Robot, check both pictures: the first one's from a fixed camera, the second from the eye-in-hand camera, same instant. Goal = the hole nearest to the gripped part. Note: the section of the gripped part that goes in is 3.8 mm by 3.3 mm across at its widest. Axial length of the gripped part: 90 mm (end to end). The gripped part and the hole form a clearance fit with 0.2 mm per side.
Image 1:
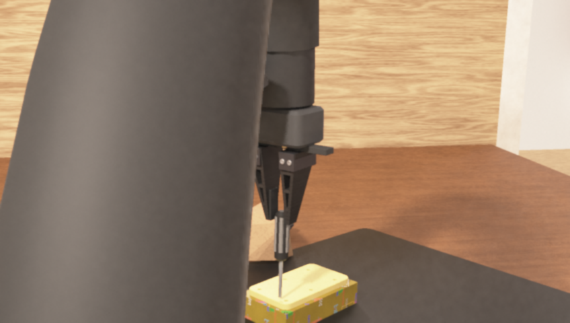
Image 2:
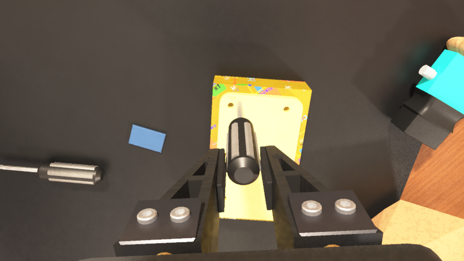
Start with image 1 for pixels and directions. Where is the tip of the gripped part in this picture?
[279, 297]

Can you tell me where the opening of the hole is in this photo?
[286, 300]

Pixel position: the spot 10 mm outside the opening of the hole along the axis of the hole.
[286, 291]

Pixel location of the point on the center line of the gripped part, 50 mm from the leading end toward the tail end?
[281, 249]

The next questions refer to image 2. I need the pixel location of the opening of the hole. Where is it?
[230, 105]

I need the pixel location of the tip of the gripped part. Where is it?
[239, 103]

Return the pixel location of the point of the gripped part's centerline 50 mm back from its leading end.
[241, 135]

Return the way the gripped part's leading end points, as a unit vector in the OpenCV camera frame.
[-0.01, -0.42, 0.91]

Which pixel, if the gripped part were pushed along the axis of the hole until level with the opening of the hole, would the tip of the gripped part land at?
[239, 102]

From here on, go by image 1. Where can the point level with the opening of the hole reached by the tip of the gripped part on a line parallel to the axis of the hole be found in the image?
[279, 299]

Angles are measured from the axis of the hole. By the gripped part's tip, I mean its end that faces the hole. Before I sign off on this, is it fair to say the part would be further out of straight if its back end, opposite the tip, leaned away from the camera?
Yes

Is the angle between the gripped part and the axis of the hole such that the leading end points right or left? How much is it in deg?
Left, 1°

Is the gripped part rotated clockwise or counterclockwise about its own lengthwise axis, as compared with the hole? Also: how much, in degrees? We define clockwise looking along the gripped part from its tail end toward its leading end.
Unclear from this view: probably between 39° clockwise and 4° counterclockwise. A closer look or another angle would help.

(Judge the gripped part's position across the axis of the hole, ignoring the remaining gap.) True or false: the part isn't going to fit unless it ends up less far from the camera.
True

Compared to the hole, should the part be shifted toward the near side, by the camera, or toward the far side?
Toward the near side, 1.8 mm.

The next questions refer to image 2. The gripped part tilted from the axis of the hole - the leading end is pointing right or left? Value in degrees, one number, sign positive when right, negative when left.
0
